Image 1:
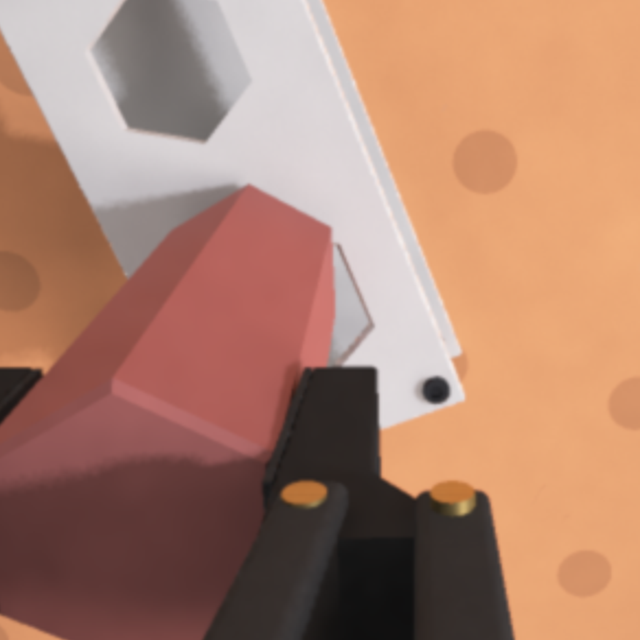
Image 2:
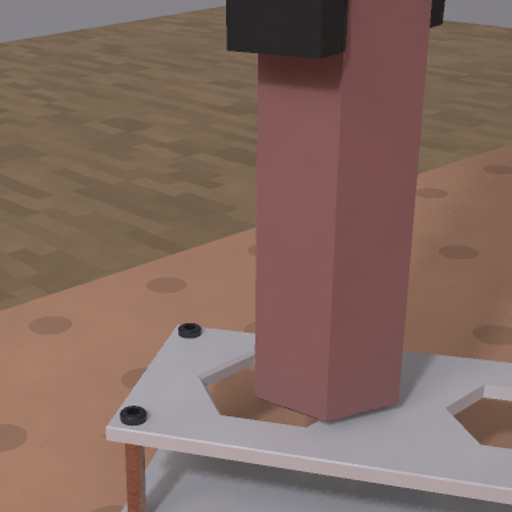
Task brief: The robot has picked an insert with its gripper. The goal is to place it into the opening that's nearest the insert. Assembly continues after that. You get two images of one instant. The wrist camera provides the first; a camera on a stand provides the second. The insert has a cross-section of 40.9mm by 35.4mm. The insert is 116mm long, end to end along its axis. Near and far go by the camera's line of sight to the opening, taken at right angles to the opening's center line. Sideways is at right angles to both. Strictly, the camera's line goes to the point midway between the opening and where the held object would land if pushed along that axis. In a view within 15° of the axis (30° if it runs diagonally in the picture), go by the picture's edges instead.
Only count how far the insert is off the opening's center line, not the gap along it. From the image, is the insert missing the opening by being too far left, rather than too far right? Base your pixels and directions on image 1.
Yes
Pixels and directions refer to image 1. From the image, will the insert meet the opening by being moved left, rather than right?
No
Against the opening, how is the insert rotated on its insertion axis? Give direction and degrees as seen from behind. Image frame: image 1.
Clockwise 20°
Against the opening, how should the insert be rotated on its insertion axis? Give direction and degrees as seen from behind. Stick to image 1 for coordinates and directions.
Anticlockwise 20°
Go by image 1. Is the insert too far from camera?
No
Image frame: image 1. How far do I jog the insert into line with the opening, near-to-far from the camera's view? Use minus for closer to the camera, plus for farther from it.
+7.5 mm
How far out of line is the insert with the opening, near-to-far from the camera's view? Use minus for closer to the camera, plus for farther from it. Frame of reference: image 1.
-7.5 mm
